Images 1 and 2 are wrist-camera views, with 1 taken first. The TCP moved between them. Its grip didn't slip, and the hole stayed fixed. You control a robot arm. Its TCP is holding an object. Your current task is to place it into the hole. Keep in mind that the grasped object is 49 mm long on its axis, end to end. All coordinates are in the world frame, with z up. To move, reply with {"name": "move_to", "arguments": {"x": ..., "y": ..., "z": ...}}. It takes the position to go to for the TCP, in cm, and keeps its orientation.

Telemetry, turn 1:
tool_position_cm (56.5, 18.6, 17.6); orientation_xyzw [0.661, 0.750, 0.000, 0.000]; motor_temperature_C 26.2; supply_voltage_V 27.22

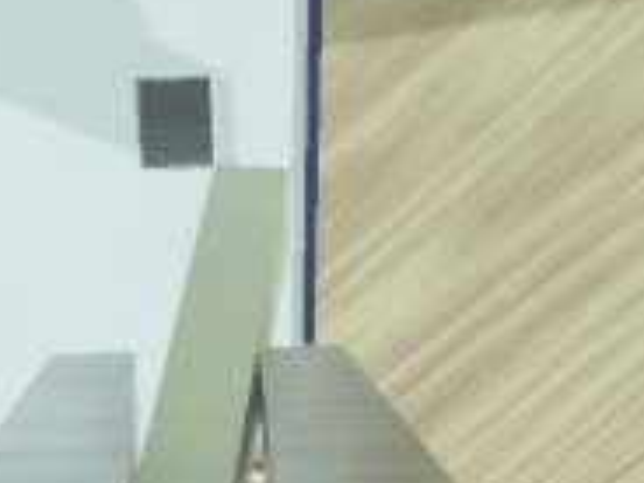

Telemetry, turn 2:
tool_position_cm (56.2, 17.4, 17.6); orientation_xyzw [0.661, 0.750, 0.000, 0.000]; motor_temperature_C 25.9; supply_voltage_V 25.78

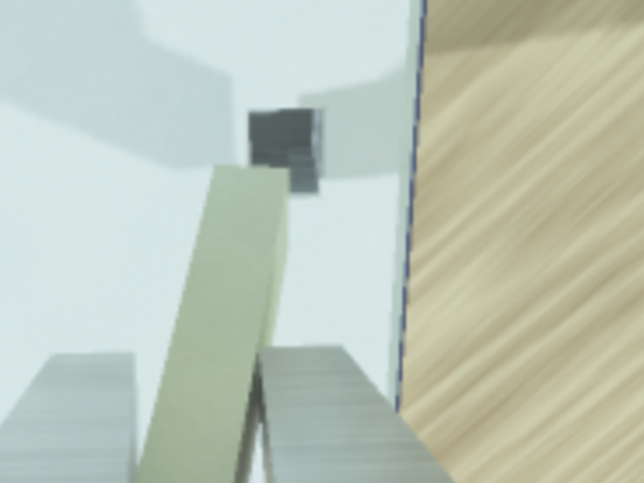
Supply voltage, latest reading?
25.78 V
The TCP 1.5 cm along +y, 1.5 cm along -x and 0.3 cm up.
{"name": "move_to", "arguments": {"x": 54.7, "y": 18.9, "z": 17.9}}
